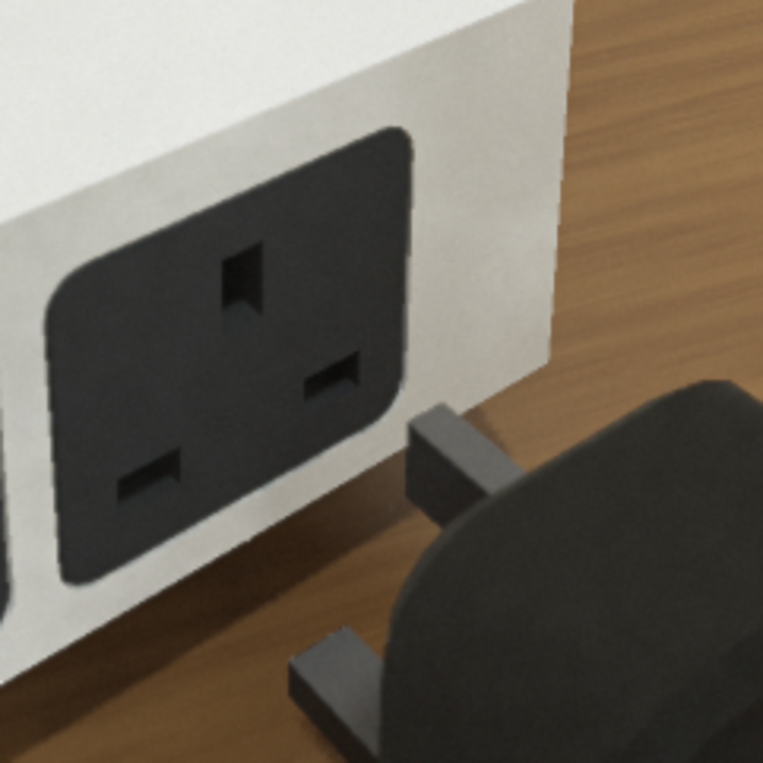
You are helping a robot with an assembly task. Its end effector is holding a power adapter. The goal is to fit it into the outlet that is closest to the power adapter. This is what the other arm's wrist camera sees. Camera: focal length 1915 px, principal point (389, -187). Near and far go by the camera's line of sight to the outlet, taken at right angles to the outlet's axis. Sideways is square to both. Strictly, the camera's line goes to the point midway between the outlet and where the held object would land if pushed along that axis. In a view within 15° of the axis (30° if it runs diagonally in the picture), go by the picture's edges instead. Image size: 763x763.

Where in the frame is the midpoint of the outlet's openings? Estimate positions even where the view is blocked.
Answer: (243, 353)
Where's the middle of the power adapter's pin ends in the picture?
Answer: (417, 513)
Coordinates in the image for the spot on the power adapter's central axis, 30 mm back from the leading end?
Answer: (671, 746)
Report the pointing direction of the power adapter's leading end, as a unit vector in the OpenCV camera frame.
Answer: [-0.63, -0.33, 0.70]
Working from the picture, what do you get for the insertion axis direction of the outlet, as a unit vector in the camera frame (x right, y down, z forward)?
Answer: [-0.65, -0.32, 0.69]
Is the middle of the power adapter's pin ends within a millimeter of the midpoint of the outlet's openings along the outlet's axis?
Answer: No
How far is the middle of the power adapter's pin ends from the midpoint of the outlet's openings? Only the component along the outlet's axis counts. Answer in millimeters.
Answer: 25.4 mm
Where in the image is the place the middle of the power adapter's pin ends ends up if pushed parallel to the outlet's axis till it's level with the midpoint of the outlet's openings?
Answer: (243, 360)
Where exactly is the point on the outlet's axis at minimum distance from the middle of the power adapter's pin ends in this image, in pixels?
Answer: (417, 504)
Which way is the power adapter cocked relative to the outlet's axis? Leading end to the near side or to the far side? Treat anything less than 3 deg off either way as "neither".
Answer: neither
